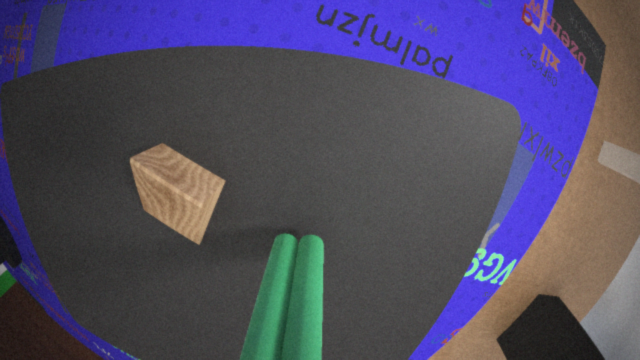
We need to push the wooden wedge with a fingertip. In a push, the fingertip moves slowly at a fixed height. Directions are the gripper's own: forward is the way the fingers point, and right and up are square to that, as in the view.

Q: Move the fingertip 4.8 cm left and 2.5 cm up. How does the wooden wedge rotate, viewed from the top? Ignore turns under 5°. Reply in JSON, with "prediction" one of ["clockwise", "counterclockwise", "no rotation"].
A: {"prediction": "counterclockwise"}
